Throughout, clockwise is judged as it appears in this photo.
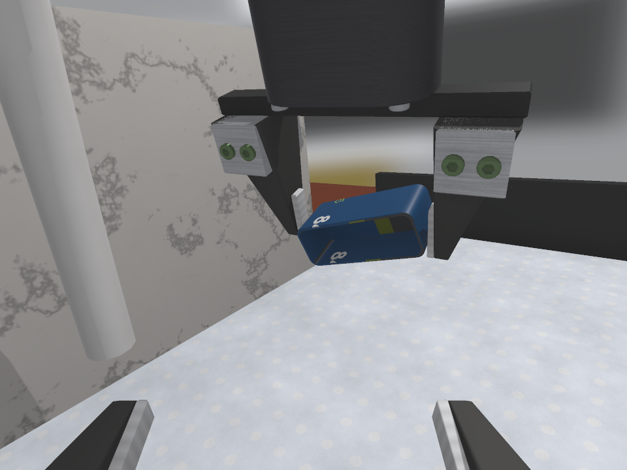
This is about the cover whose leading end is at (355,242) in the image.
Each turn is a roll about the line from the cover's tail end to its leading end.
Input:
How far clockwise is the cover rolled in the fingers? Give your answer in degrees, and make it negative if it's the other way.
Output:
-18

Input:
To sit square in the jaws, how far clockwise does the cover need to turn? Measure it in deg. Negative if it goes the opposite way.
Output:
18
